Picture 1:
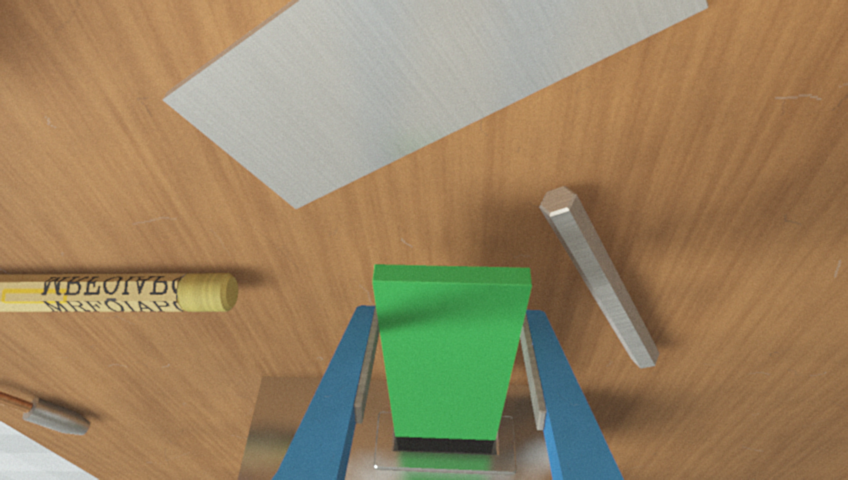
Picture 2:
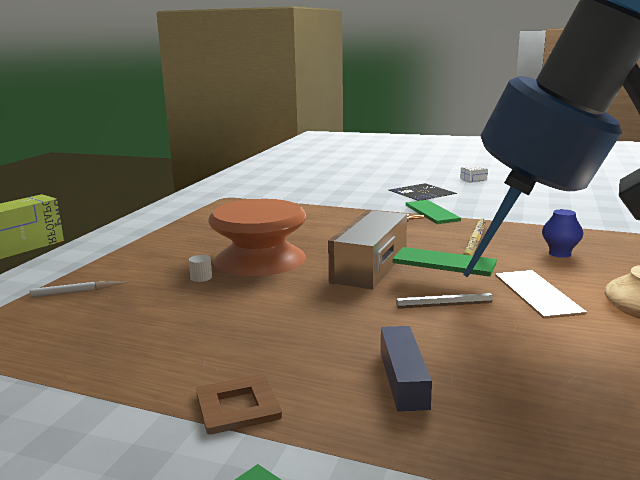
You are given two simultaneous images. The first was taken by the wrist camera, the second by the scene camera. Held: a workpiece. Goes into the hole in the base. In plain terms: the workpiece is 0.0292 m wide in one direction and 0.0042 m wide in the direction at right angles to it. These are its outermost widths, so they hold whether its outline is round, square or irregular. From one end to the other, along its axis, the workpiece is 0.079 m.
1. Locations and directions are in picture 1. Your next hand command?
It's lined up and straight, so push it straight in.
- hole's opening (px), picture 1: (445, 441)
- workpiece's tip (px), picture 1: (445, 431)
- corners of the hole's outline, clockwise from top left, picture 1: (394, 429), (496, 432), (497, 453), (393, 449)
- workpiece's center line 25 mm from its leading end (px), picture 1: (446, 395)
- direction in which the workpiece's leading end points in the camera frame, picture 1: [0.02, 0.63, 0.77]
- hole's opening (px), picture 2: (388, 253)
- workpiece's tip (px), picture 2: (397, 254)
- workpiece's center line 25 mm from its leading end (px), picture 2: (427, 258)
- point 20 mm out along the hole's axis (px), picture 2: (411, 256)
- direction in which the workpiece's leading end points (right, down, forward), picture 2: [-0.91, -0.12, 0.39]
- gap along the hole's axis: 8.4 mm
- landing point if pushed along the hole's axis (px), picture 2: (388, 253)
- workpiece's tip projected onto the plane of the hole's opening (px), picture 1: (444, 441)
